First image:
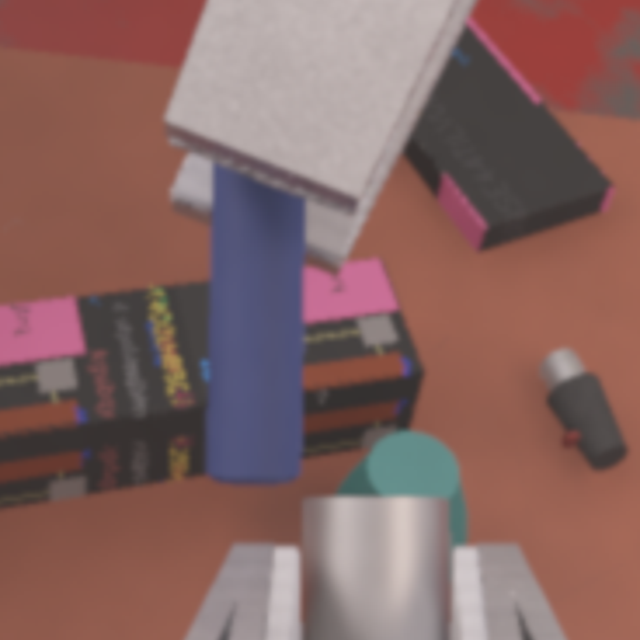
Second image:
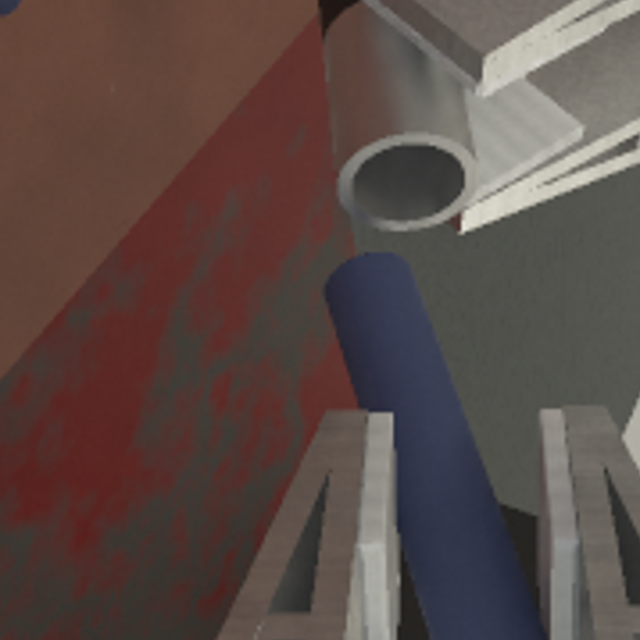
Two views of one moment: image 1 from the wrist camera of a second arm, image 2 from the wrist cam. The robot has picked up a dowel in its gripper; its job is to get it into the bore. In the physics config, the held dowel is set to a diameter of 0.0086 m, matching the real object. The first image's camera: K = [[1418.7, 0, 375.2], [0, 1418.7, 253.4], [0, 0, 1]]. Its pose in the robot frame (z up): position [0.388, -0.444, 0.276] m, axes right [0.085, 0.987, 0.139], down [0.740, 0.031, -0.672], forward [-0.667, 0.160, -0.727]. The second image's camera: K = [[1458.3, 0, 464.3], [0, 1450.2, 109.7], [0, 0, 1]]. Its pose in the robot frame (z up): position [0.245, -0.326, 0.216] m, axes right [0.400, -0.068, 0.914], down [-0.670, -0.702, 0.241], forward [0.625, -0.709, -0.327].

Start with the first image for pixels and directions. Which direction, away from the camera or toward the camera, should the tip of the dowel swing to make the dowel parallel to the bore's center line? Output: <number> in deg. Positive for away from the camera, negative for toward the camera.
-10
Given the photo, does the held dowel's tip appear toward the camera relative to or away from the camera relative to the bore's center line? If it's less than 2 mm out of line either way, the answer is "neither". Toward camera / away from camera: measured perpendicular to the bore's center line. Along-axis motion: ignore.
Away
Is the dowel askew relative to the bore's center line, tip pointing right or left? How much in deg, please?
Left, 1 degree
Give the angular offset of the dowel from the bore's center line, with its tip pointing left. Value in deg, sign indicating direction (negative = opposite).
1
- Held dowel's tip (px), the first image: (253, 479)
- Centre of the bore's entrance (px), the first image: (375, 498)
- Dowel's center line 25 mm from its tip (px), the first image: (258, 204)
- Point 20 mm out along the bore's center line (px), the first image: (375, 275)
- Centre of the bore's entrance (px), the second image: (408, 183)
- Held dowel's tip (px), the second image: (366, 277)
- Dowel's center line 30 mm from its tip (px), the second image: (460, 555)
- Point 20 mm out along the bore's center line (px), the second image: (435, 364)
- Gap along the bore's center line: 2 mm
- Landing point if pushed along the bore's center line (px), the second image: (364, 263)
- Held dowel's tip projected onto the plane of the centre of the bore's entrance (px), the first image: (253, 499)
